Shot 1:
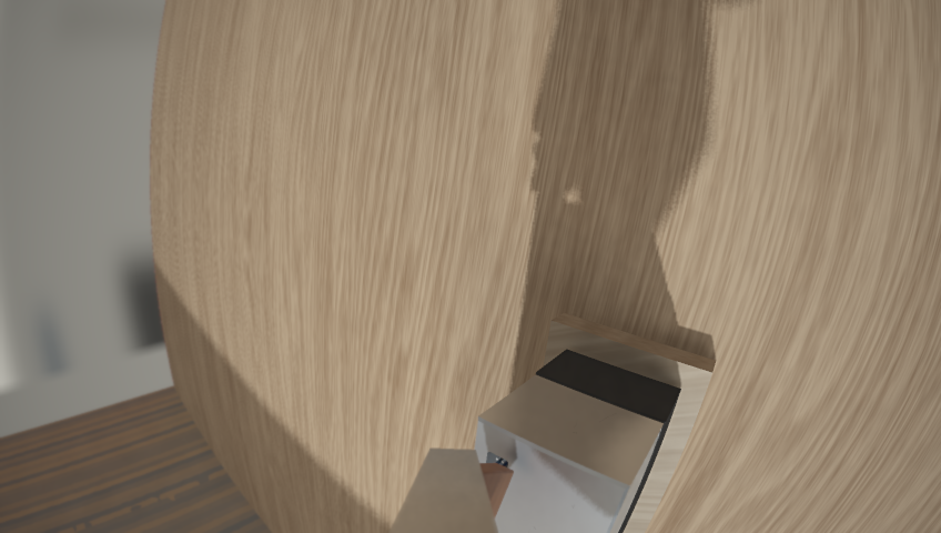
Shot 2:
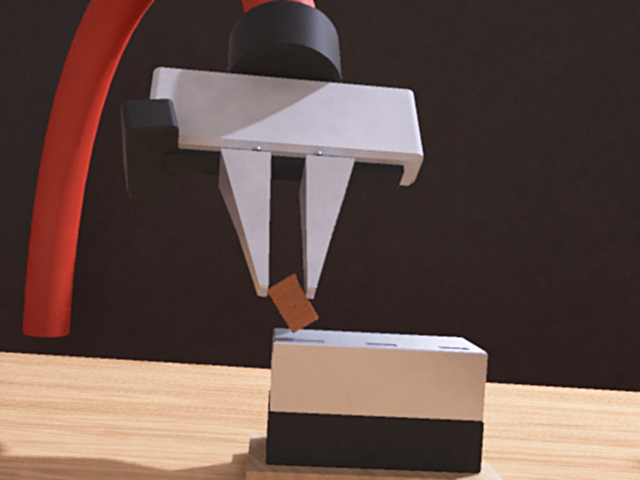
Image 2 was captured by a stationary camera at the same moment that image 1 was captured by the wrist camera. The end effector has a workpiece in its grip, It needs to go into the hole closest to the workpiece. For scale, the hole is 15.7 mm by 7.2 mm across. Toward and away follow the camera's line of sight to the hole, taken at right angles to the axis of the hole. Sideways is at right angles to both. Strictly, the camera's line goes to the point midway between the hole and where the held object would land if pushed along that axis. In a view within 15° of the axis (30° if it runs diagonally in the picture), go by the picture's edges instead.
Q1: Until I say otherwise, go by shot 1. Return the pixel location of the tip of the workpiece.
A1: (494, 490)
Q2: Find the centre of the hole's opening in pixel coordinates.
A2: (494, 475)
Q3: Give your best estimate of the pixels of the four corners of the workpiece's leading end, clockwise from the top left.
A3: (494, 462), (514, 470), (494, 519), (475, 509)
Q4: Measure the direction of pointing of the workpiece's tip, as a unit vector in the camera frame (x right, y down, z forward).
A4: [0.47, 0.39, 0.79]
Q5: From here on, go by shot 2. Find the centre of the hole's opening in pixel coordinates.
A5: (308, 340)
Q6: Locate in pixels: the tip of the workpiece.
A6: (305, 325)
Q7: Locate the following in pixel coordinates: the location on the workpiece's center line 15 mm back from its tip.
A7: (290, 299)
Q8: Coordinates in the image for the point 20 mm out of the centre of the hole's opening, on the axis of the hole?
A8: (311, 300)
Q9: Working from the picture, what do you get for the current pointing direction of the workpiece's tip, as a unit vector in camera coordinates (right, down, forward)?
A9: [0.50, 0.87, 0.07]
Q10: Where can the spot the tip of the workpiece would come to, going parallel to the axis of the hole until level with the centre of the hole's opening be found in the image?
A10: (304, 338)
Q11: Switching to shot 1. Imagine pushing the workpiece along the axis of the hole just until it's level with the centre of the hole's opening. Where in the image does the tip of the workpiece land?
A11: (508, 478)
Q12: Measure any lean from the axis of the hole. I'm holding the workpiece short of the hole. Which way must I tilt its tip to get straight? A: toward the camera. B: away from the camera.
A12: A
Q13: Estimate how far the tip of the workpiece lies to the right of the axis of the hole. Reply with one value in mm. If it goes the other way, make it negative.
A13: 3.3
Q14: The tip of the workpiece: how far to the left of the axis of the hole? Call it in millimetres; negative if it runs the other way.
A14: -3.3
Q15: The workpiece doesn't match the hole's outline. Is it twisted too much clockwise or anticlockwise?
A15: anticlockwise
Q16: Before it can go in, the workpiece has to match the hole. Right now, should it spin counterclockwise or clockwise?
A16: clockwise
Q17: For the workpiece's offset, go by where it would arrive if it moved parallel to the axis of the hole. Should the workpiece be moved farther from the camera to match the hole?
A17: Yes
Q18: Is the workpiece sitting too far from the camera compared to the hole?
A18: No
